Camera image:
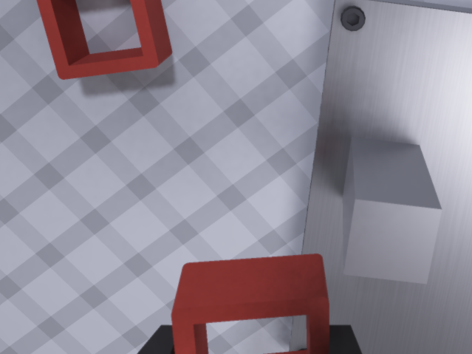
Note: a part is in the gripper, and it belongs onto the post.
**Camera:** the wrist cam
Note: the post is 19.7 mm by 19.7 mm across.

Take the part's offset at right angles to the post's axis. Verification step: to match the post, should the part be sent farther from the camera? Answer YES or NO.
NO
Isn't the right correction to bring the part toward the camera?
Yes
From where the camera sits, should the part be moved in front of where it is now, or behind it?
in front
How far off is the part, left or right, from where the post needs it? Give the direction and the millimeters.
29.0 mm left
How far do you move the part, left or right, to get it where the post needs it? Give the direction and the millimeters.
29.0 mm right
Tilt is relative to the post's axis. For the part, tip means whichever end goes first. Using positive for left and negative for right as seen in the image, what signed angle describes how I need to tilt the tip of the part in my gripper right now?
-7°
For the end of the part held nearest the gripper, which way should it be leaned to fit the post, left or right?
left
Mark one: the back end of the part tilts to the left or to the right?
right
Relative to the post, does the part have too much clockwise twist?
No.
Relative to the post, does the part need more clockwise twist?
Yes.
